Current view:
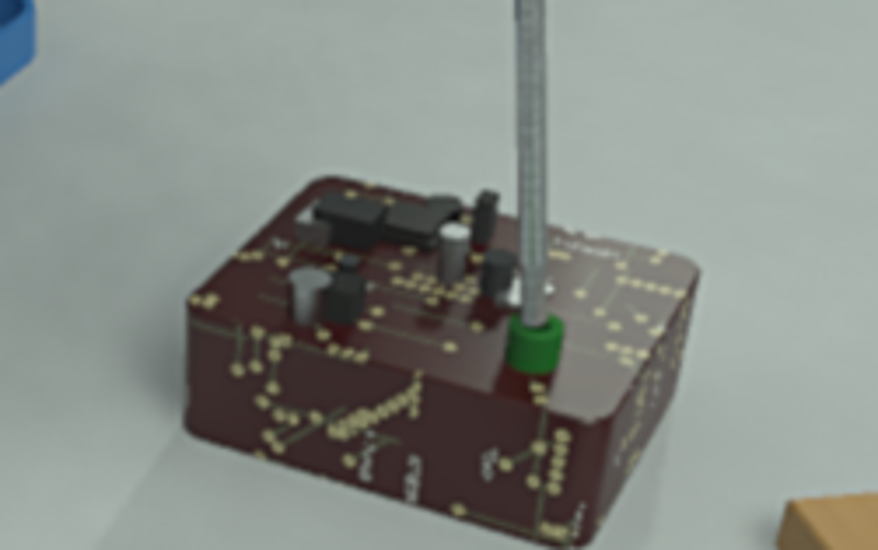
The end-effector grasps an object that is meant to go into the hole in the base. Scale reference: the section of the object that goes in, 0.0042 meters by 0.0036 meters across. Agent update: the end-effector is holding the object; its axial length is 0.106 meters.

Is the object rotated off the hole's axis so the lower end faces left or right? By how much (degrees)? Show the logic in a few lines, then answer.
Lower end at [533, 321]
30 mm back along its center line: [531, 131]
If it were straight, that would be at [561, 136]
The difference has a component of 30.3 px left
At about 7.29 px/mm, that's 30.3 / 7.29 = 4.2 mm
Its top leans asin(4.2 / 30) = 8° that way, so its lower end points right
=> Right, 8°
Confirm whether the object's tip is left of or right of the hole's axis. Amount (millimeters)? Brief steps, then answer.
Lower end at [533, 321], hole at [536, 324]
Gap along the axis ≈ 1.9 mm
Pushed straight in, it lands at [531, 332]
Its miss has a component of 3.8 px left
Scale that way ≈ 6.83 px/mm
Offset = 3.8 / 6.83 = 0.6 mm
=> Left, 0.6 mm
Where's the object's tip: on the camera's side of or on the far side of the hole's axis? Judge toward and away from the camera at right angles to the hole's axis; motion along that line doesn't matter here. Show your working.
Lower end at [533, 321], hole at [536, 324]
Gap along the axis ≈ 1.9 mm
Pushed straight in, it lands at [531, 332]
Its miss has a component of 8.2 px towards the camera
Scale that way ≈ 3.32 px/mm
Offset = 8.2 / 3.32 = 2.5 mm
=> Camera's side
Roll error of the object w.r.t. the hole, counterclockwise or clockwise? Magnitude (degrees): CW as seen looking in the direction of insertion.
Hard to tell from this view: probably between 23° clockwise and 34° counterclockwise. A closer look or another angle would help.
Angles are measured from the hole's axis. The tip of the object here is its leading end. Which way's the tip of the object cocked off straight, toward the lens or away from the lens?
Toward
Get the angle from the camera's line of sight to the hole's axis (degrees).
60°
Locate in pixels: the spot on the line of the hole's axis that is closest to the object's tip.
[538, 313]
